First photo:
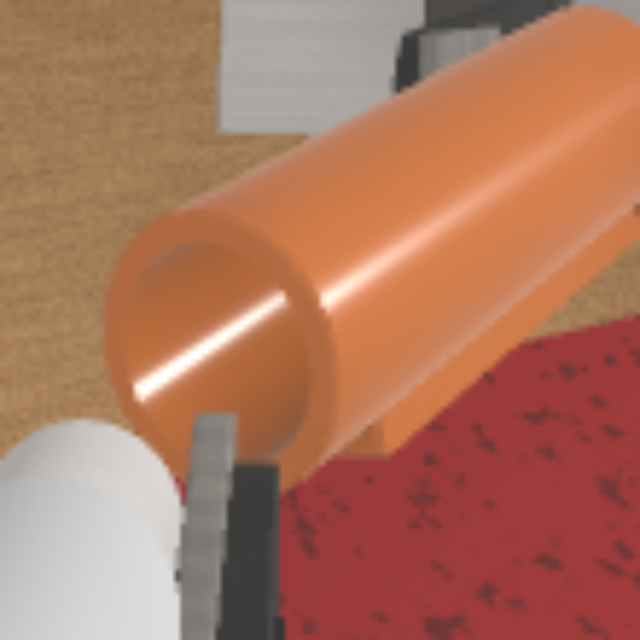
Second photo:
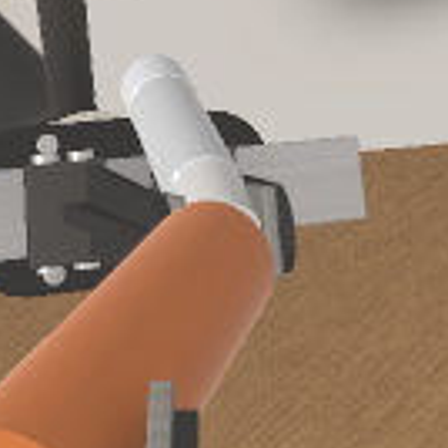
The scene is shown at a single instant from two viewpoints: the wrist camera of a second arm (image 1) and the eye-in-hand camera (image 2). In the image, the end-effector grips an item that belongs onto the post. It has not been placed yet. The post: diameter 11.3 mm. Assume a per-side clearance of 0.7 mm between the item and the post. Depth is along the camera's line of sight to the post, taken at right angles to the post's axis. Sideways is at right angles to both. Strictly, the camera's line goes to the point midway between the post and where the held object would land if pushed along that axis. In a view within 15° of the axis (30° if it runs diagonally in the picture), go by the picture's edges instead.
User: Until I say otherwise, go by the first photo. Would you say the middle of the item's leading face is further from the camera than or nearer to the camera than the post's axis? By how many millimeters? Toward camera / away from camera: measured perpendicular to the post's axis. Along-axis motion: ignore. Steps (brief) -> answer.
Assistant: The first photo: leading end at (214, 356), post at (102, 479)
The second photo: leading end at (212, 264), post at (242, 268)
Let g be the gap along the axis, d the offset away from the first photo's camera, and s the offset to the right in the first photo
s ≈ 3.4 mm
In the first photo it looks 8.1 mm out along the axis: 0.29 g - 0.96 d + 0.05 s = 8.1
In the second photo it looks -2.2 mm out along the axis: 0.55 g + 0.84 d - 0.05 s = -2.2
Solving: g = 6.1 mm, d = -6.4 mm
Final answer: 6.4 mm nearer
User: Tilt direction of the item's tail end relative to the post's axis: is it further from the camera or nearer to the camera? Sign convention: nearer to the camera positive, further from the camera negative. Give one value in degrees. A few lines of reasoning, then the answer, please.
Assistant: Leading end at (214, 356)
50 mm back along its center line: (559, 127)
If it were straight, that would be at (256, 216)
The difference has a component of 203.5 px nearer to the camera
At about 12.82 px/mm, that's 203.5 / 12.82 = 15.9 mm
Its tail end leans asin(15.9 / 50) = 19° that way, so its leading end points further from the camera
Final answer: +19
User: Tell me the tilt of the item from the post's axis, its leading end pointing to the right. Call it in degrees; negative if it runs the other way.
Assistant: -24
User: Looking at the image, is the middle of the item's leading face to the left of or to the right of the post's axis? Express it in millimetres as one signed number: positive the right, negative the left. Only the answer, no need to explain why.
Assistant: +3.4
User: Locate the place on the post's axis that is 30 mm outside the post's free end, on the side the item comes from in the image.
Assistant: (157, 350)
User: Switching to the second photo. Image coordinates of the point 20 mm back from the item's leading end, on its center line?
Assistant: (161, 330)
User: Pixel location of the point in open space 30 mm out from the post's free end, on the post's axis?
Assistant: (312, 415)
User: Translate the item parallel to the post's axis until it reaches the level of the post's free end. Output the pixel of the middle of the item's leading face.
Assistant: (202, 239)
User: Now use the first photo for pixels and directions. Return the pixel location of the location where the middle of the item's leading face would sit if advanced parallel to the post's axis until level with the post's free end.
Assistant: (206, 382)
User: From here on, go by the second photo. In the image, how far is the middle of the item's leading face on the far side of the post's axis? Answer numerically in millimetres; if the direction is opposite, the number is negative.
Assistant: -6.6
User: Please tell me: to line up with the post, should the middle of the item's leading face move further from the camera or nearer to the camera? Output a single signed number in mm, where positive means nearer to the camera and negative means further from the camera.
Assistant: -6.6
